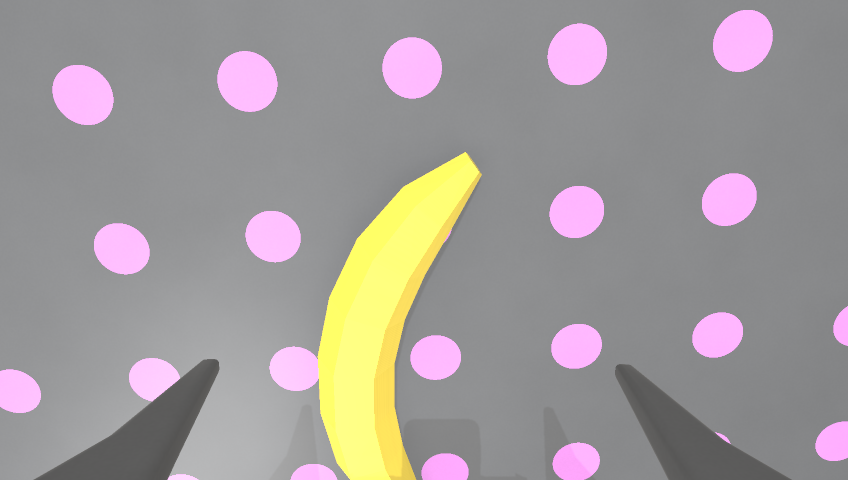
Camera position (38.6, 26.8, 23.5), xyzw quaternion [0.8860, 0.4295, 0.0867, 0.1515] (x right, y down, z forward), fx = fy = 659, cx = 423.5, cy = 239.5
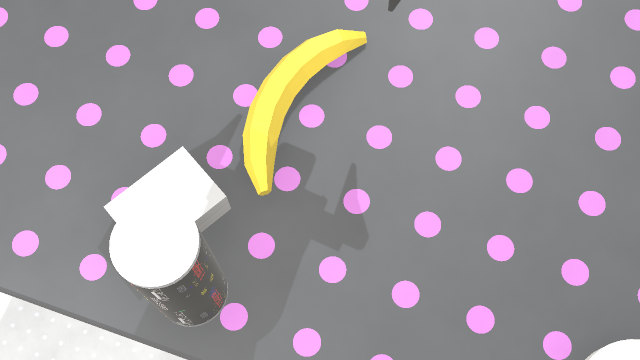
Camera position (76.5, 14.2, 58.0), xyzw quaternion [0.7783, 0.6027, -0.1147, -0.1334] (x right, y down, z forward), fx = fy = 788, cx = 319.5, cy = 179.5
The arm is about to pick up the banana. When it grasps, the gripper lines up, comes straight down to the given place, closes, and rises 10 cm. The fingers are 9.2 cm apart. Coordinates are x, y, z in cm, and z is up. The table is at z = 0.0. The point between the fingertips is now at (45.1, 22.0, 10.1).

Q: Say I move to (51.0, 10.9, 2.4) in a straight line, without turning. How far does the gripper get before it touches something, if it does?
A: All the way
